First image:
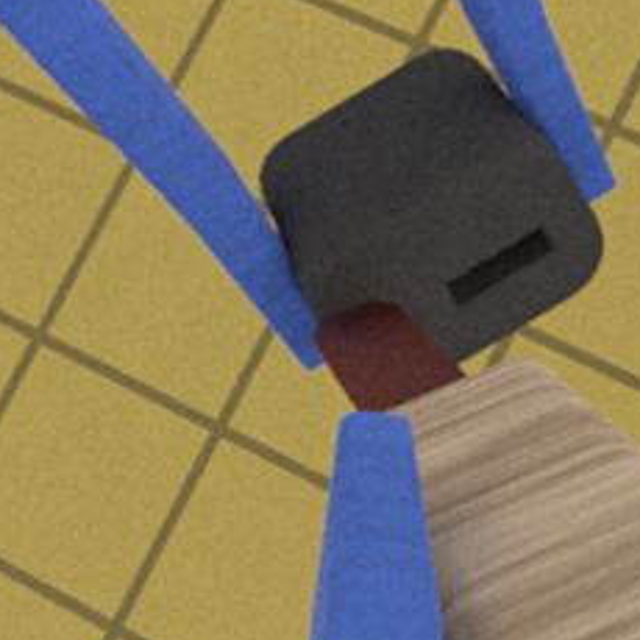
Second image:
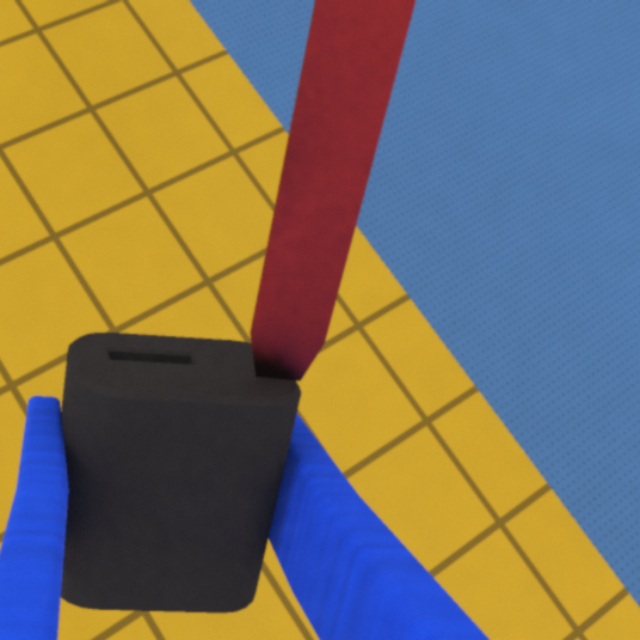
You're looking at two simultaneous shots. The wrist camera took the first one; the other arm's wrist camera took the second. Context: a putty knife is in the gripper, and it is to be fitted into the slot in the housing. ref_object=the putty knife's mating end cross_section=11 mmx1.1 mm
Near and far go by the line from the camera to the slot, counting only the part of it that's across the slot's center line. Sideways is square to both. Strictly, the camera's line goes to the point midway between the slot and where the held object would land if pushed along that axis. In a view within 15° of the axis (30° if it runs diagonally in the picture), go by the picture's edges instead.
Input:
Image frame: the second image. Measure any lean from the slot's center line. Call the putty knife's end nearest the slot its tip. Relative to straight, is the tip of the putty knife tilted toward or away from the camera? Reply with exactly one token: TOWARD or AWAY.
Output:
AWAY
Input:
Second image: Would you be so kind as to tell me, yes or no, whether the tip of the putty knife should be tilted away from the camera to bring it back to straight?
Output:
No
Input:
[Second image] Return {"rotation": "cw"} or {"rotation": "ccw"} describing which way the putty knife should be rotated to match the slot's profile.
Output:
{"rotation": "ccw"}
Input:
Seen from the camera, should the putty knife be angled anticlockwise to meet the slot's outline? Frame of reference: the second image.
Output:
Yes
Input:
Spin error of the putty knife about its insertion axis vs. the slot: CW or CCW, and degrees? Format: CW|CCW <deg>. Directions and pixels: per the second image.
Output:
CW 10
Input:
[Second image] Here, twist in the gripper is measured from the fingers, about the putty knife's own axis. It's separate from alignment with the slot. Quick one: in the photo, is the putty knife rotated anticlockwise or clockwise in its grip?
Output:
It's rotated anticlockwise in its grip.
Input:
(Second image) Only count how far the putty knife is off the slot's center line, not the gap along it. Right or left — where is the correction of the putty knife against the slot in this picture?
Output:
Left
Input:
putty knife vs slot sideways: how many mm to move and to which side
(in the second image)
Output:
20 mm, left
